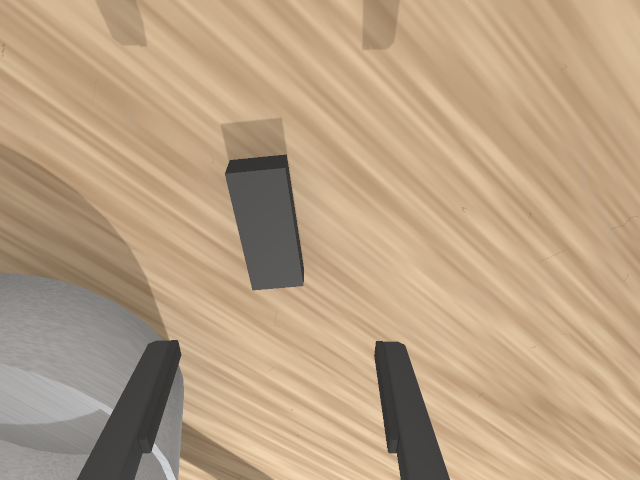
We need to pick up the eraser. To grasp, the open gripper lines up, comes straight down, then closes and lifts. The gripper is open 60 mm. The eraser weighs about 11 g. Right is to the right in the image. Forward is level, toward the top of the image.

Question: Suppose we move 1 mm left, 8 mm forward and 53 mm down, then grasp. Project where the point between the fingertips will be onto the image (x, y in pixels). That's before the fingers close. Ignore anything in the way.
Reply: (283, 232)

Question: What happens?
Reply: It's held firmly, and lifts cleanly.
